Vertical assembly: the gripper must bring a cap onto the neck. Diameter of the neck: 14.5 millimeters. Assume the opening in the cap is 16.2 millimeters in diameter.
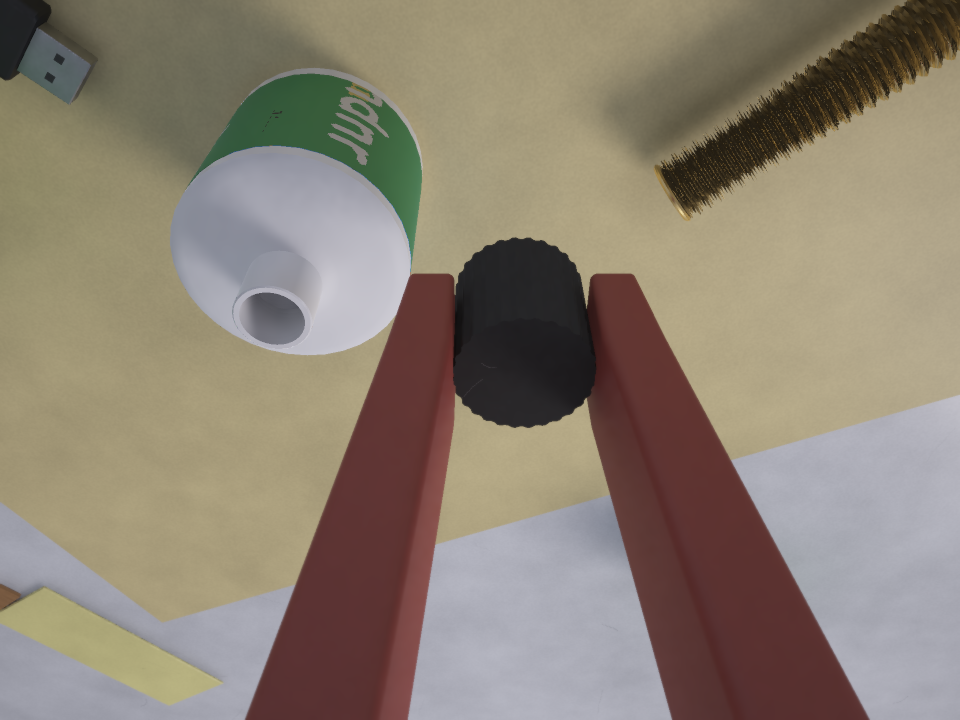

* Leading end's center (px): (518, 292)
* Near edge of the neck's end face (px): (273, 287)
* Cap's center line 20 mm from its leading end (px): (523, 366)
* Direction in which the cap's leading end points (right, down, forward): [0.00, -0.64, 0.77]
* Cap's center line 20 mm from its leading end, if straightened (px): (523, 366)
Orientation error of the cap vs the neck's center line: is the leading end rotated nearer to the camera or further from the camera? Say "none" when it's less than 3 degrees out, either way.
none
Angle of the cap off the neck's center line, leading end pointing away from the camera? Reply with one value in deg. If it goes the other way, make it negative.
0
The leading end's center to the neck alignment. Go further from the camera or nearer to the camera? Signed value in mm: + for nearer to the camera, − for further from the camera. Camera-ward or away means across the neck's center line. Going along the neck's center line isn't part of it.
-15.9
